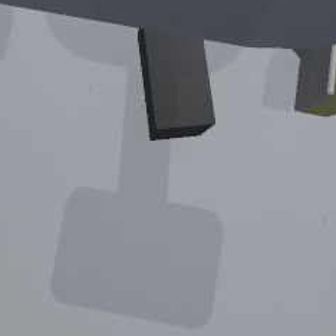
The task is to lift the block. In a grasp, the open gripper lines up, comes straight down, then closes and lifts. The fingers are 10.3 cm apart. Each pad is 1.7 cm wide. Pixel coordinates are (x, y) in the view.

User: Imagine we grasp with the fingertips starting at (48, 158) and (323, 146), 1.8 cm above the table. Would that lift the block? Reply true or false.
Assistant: false
